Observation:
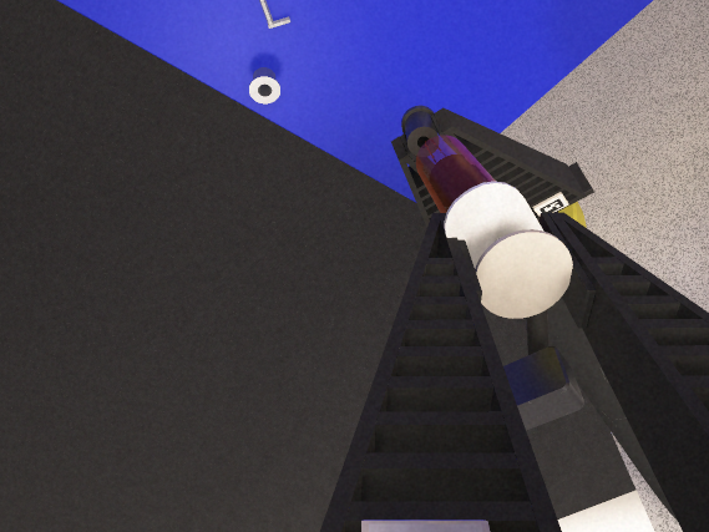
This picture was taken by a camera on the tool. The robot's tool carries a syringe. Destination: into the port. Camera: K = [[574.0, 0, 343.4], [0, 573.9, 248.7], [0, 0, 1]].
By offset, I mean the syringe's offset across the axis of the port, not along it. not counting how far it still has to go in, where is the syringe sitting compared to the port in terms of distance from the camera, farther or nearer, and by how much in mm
farther, 1 mm
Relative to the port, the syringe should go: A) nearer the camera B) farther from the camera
A
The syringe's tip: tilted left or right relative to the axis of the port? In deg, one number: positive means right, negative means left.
-7
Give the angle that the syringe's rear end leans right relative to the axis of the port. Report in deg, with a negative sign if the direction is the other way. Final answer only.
7
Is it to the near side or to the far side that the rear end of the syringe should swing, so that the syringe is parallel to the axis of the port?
far side
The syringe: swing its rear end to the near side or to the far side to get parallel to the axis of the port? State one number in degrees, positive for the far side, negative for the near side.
2
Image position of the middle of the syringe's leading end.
[429, 143]
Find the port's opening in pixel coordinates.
[423, 142]
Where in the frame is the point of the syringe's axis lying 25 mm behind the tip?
[442, 161]
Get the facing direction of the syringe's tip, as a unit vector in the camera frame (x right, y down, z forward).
[-0.07, -0.45, 0.89]
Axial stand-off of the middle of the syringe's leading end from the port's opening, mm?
1 mm
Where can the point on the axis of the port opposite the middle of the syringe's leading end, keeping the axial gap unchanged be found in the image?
[423, 142]
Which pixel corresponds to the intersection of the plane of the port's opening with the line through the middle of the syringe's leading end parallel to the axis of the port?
[429, 143]
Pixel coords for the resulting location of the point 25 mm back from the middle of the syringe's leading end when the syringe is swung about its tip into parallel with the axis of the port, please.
[434, 166]
